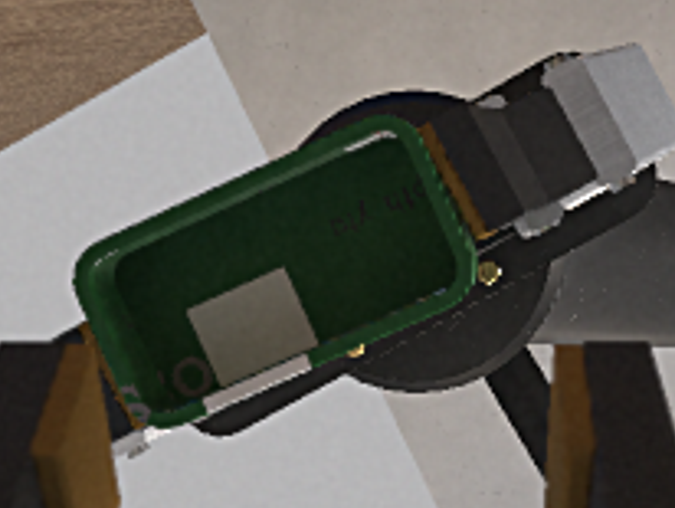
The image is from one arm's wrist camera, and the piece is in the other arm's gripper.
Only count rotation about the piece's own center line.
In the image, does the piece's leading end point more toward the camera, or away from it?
Toward

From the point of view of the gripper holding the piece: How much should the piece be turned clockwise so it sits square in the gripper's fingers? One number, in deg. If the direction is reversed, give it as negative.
5

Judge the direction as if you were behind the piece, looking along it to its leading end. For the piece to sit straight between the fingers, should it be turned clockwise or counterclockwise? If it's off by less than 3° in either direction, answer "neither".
Clockwise
